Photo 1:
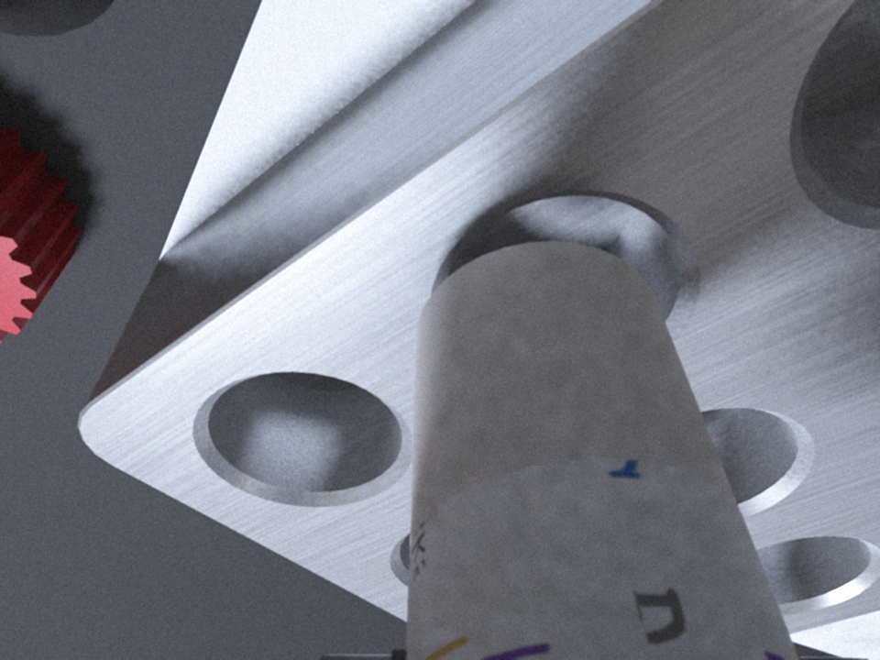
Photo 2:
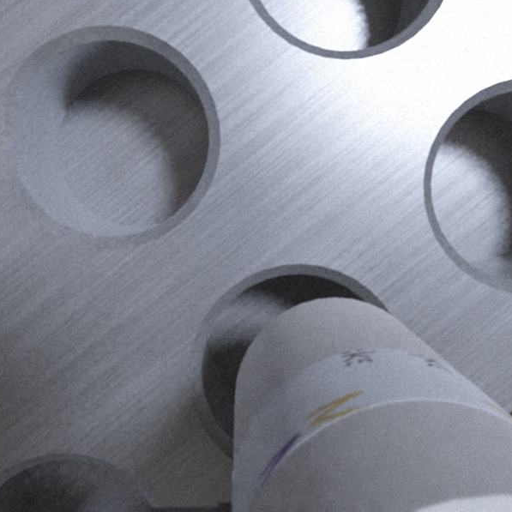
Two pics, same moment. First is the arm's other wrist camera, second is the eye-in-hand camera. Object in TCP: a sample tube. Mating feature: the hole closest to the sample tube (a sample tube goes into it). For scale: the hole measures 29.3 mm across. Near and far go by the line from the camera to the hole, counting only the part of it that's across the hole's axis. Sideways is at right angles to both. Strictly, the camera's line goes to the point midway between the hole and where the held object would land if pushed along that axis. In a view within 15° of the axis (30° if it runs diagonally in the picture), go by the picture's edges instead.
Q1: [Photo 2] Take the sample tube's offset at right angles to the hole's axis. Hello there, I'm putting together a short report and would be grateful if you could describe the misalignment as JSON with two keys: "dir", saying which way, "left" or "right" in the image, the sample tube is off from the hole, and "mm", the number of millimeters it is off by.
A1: {"dir": "right", "mm": 4}
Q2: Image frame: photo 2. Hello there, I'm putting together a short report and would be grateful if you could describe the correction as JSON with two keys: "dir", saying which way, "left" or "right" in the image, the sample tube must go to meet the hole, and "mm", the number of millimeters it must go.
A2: {"dir": "left", "mm": 4}
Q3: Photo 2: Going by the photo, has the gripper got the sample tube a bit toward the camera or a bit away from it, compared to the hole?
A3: A bit away from the camera, 3 mm.
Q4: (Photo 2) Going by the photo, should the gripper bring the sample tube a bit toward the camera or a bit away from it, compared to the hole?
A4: A bit toward the camera, 3 mm.
